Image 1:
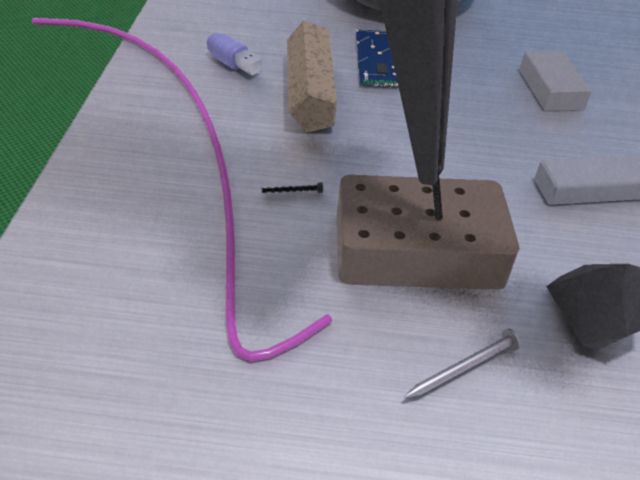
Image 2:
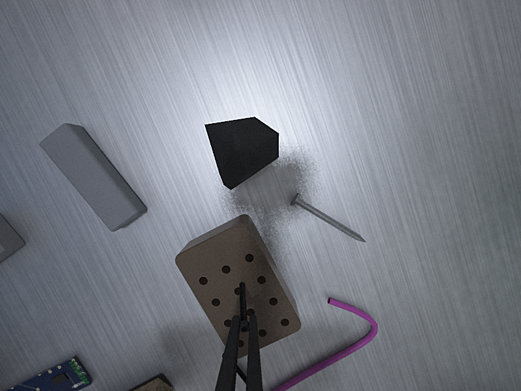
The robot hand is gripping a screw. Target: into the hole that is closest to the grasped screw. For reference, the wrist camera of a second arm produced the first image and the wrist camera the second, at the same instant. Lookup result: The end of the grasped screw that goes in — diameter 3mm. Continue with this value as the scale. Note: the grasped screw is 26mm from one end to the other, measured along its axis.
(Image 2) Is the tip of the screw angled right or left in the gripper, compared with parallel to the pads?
left

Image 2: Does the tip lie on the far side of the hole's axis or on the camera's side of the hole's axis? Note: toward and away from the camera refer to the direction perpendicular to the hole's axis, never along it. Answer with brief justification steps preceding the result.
Image 2: tip at (242, 284), hole at (238, 291)
Image 1: tip at (439, 218), hole at (430, 212)
Let g be the gap along the axis, d the offset away from image 2's camera, and s the offset to the right in image 2
s ≈ 1.2 mm
In image 2 it looks -3.5 mm out along the axis: 0.5 g + 0.87 d - 0.01 s = -3.5
In image 1 it looks -1.4 mm out along the axis: 0.75 g + 0.24 d - 0.61 s = -1.4
Solving: g = 0.5 mm, d = -4.3 mm
=> camera's side

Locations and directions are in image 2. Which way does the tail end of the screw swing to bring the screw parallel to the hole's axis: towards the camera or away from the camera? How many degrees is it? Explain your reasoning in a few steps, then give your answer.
Tip at (242, 284)
20 mm back along its center line: (243, 316)
If it were straight, that would be at (238, 307)
The difference has a component of 8.5 px away from the camera
At about 2.16 px/mm, that's 8.5 / 2.16 = 3.9 mm
Its tail end leans asin(3.9 / 20) = 11° that way, so its tip points towards the camera
=> towards, 11 degrees

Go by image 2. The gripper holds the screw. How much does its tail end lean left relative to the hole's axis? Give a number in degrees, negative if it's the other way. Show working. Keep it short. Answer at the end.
Tip at (242, 284)
20 mm back along its center line: (243, 316)
If it were straight, that would be at (238, 307)
The difference has a component of 6.3 px right
At about 2.34 px/mm, that's 6.3 / 2.34 = 2.7 mm
Its tail end leans asin(2.7 / 20) = 8° that way, so its tip points left
=> -8
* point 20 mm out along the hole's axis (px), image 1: (440, 171)
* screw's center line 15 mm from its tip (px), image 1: (436, 188)
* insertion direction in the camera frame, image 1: [-0.06, 0.71, 0.70]
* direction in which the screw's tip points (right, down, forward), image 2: [-0.10, -0.35, 0.93]
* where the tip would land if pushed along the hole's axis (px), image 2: (242, 283)
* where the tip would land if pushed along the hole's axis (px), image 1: (438, 219)

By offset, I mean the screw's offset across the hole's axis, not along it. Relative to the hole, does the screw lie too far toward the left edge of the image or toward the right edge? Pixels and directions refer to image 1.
It lies too far toward the right edge.
